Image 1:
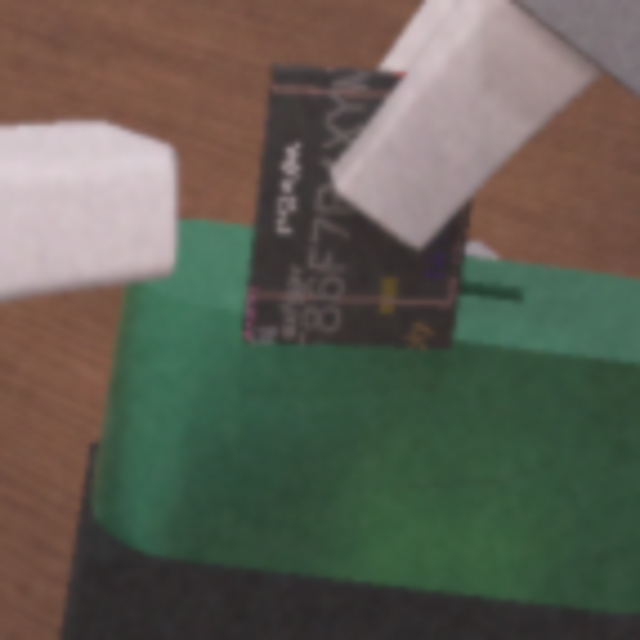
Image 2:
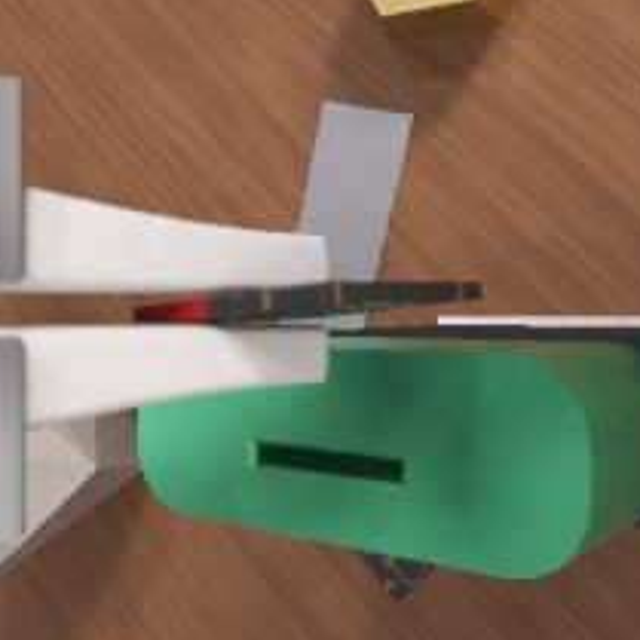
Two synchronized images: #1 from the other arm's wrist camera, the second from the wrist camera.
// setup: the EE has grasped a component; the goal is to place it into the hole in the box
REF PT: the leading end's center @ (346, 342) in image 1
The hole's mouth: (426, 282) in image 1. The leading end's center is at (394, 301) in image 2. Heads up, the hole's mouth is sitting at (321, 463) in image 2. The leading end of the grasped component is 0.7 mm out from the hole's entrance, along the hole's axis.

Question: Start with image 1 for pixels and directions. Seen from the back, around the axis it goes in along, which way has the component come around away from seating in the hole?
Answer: Counterclockwise

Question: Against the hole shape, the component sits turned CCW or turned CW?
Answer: CCW

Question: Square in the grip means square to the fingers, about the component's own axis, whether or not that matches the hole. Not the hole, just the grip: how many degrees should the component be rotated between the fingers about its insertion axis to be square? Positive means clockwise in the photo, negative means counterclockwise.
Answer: 6°

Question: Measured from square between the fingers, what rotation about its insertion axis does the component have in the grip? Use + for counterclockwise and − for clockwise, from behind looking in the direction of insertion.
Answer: 6°

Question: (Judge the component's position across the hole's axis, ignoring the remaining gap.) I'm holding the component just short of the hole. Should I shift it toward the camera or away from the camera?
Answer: I should shift it away from the camera.

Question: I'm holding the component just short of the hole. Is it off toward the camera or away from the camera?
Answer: It's off toward the camera.
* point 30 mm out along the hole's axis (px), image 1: (470, 53)
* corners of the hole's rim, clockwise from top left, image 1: (326, 264), (522, 290), (526, 300), (328, 274)
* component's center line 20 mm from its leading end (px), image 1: (367, 175)
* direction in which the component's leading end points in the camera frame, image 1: [-0.10, 0.98, 0.19]
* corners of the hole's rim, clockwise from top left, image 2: (252, 443), (399, 461), (399, 485), (252, 464)
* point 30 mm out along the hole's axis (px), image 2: (145, 505)
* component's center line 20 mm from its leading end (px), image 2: (296, 304)
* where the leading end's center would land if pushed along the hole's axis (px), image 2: (397, 301)
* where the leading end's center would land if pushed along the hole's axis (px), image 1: (345, 348)
